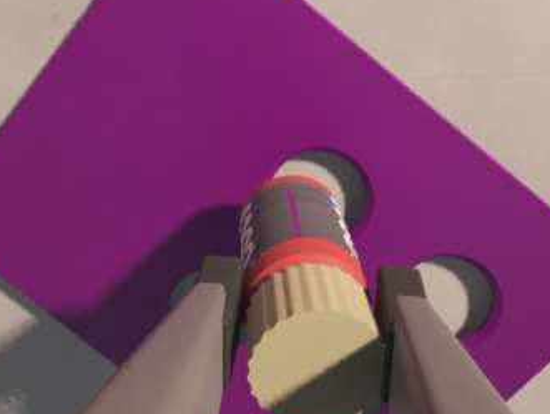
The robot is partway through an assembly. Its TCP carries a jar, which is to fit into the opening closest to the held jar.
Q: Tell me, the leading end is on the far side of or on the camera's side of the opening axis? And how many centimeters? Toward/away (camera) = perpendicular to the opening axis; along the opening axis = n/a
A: camera's side, 0.1 cm
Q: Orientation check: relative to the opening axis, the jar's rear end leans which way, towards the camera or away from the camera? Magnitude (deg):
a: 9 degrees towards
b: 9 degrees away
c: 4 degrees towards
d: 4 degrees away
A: d
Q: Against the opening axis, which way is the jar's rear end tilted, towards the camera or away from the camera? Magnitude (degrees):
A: away, 4 degrees
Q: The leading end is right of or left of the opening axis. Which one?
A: left
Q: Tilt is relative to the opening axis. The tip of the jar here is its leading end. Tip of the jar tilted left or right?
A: Left
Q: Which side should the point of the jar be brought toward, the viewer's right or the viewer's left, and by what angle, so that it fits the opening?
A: The viewer's right, 8°
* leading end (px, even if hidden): (289, 217)
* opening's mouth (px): (316, 200)
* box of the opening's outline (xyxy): [268, 153, 366, 245]
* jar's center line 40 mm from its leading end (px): (312, 337)
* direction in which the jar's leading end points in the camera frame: [-0.06, -0.27, 0.96]
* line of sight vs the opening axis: 22 degrees
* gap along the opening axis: 1.3 cm
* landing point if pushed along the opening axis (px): (292, 195)
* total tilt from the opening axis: 9 degrees
